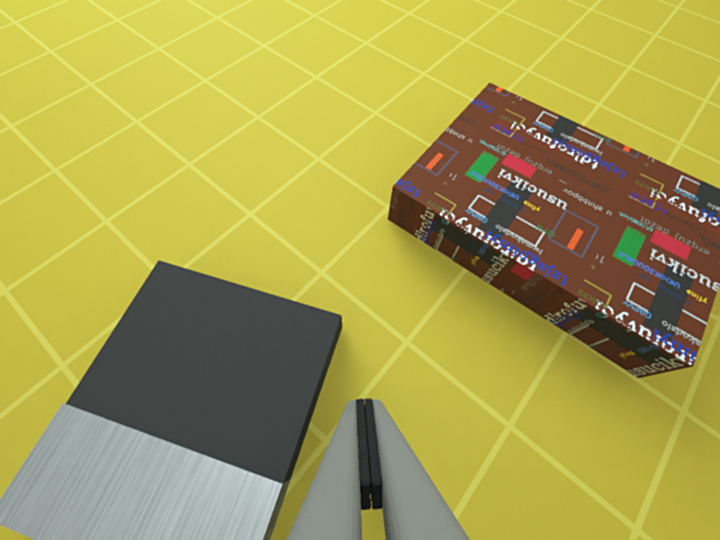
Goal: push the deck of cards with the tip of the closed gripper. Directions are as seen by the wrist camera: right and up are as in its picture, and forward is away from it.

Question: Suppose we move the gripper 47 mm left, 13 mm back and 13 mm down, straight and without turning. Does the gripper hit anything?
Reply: Yes

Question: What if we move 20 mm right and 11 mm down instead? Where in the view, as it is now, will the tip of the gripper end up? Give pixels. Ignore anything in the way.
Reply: (433, 445)

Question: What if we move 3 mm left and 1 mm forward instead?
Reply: (352, 407)

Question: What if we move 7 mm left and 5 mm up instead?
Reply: (338, 390)
